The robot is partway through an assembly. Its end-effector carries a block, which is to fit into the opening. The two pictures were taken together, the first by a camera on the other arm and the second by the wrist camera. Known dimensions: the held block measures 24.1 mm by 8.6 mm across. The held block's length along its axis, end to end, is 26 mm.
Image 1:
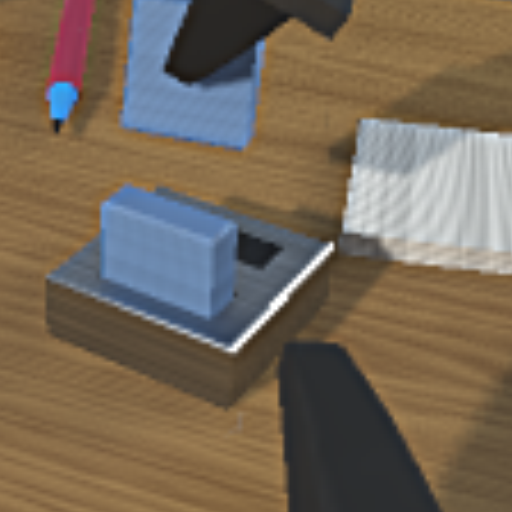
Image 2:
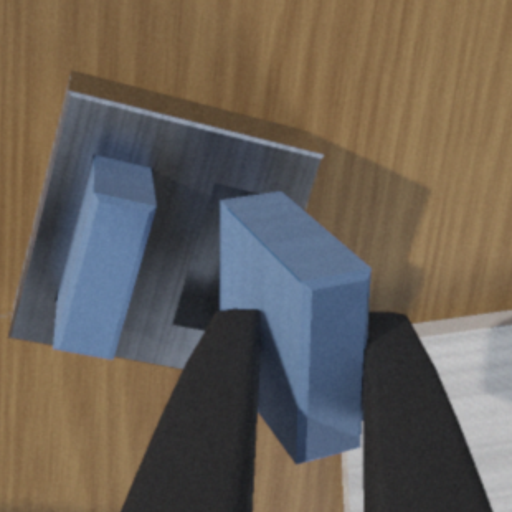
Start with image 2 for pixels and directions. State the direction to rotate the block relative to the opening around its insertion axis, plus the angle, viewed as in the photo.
clockwise, 17°
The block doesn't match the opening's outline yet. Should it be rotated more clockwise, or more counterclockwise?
It should be rotated more clockwise.
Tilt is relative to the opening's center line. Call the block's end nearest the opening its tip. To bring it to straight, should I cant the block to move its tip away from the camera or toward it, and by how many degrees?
Tip away from the camera, 6°
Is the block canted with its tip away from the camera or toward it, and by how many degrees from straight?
Tip toward the camera, 6°
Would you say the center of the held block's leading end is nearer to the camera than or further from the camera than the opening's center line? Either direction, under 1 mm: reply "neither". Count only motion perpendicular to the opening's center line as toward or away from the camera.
nearer
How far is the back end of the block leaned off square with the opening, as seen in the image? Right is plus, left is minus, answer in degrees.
13°
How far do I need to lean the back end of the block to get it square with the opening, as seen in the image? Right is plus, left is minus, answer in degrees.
-13°
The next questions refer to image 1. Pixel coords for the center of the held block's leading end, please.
[186, 135]
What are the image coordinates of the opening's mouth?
[217, 238]
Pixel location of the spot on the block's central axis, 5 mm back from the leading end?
[189, 110]
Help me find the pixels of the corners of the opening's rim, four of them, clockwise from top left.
[151, 229], [176, 208], [283, 246], [260, 269]
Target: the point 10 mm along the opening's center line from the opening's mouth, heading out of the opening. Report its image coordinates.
[219, 195]
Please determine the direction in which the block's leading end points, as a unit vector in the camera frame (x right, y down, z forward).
[-0.06, 0.94, 0.33]
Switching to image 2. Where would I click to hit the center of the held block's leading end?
[248, 275]
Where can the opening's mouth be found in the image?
[221, 261]
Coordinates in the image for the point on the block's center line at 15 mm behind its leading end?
[294, 326]
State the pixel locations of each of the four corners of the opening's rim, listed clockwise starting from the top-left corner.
[214, 183], [271, 196], [227, 335], [172, 324]
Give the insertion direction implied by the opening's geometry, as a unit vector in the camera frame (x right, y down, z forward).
[-0.18, -0.34, 0.92]
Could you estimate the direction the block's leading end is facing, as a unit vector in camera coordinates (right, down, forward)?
[-0.42, -0.35, 0.84]
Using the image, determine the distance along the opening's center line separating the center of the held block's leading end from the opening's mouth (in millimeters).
21
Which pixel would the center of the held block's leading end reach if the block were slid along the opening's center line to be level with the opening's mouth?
[229, 219]
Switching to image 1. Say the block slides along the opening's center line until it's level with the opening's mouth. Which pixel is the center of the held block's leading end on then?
[184, 228]
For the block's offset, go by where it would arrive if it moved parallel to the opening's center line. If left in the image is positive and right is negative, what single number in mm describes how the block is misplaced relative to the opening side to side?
+7 mm
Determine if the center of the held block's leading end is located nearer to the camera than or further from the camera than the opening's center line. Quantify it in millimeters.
3 mm further
